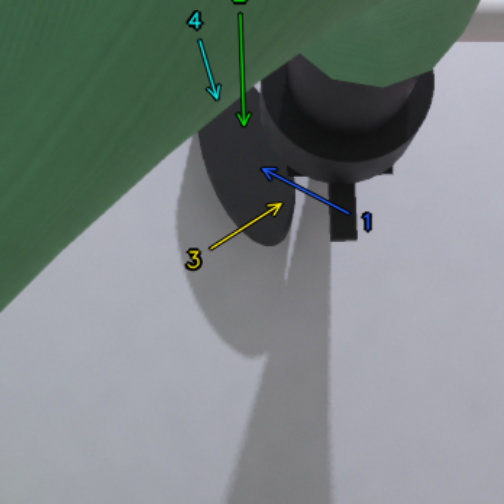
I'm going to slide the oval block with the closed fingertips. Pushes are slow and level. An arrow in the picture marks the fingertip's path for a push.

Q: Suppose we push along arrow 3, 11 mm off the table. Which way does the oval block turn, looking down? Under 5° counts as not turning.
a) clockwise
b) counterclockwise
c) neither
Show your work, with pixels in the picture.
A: The push goes from (210, 248) to (280, 204).
In the picture, it goes mostly right.
The center of mass is at (245, 156).
The push's line passes below the center of mass.
Pushing right, below the center of mass, turns it counterclockwise.
Answer: b
